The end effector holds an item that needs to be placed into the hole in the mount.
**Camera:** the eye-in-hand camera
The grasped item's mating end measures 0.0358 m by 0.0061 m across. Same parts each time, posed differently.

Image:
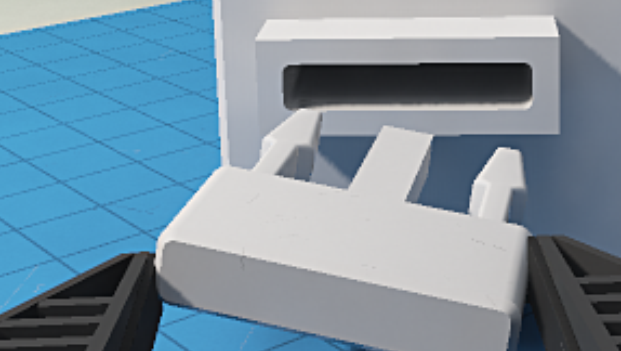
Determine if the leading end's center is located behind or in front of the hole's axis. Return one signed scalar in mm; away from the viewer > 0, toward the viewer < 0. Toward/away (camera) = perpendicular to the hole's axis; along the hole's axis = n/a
6.1

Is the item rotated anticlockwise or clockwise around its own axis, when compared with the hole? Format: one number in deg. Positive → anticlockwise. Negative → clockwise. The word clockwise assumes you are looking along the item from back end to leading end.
-10

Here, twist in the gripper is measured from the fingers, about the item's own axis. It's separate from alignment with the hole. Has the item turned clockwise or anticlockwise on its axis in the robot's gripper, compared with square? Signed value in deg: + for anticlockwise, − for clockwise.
-10

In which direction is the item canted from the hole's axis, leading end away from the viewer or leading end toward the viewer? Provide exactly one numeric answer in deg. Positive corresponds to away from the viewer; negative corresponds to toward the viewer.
-1

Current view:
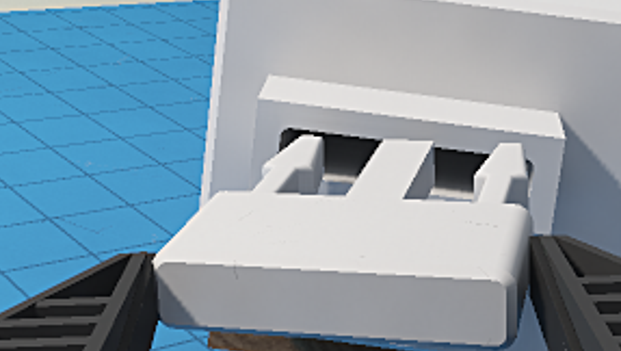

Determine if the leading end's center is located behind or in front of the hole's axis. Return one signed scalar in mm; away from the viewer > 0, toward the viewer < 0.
-2.5

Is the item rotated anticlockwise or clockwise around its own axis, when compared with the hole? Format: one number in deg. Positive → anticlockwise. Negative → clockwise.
9

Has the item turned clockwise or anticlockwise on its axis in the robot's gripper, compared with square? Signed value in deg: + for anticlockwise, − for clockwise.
0

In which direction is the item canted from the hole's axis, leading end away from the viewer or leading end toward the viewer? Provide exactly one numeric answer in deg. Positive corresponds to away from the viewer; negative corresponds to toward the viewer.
1

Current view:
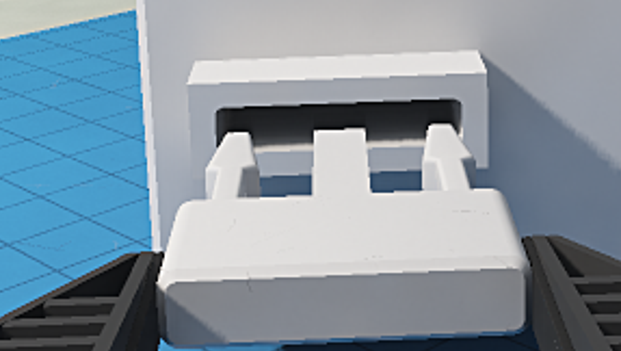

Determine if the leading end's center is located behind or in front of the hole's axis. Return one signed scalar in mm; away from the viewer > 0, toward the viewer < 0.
0.0

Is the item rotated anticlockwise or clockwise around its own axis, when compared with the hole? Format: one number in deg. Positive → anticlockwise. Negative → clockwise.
0

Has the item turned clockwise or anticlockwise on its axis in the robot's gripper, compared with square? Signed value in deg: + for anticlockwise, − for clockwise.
0

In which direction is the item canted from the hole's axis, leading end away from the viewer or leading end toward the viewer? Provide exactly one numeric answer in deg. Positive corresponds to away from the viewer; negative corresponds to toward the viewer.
0

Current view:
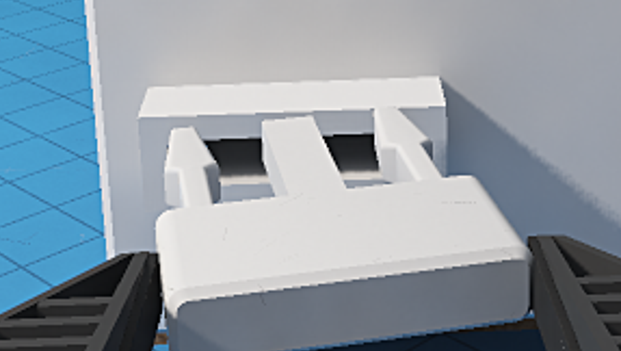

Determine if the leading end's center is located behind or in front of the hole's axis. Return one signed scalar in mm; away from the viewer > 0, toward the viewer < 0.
-5.6

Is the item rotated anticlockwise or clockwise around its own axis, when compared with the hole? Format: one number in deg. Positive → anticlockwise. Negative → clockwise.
0

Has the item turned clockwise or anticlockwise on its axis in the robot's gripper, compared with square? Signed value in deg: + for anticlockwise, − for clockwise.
0

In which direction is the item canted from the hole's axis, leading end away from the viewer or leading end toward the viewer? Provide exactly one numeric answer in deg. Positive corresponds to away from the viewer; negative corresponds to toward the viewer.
1

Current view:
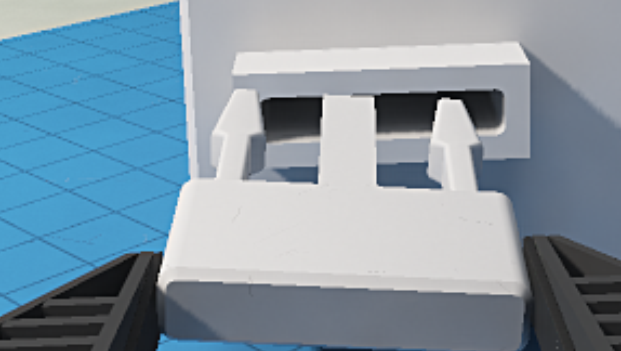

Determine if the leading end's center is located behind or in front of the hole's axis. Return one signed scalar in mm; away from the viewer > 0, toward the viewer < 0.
-4.8

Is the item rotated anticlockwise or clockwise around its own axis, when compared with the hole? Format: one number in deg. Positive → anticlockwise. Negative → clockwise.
-5

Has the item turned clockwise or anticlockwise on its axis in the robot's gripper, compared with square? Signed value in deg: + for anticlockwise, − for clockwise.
-5

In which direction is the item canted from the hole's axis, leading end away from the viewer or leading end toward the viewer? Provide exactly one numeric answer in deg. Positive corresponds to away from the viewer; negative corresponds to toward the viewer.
-7

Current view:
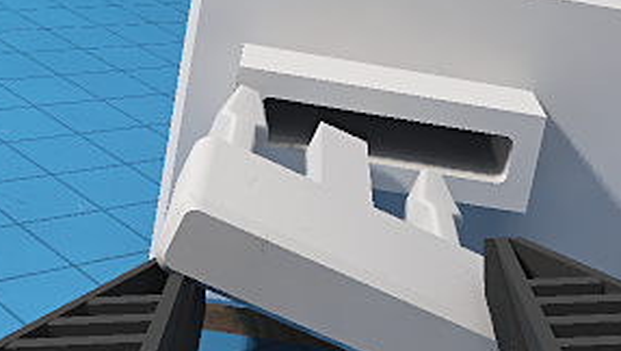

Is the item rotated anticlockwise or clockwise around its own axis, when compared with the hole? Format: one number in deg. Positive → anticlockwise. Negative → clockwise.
-15

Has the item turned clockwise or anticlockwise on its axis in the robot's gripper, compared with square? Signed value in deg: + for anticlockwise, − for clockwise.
-28
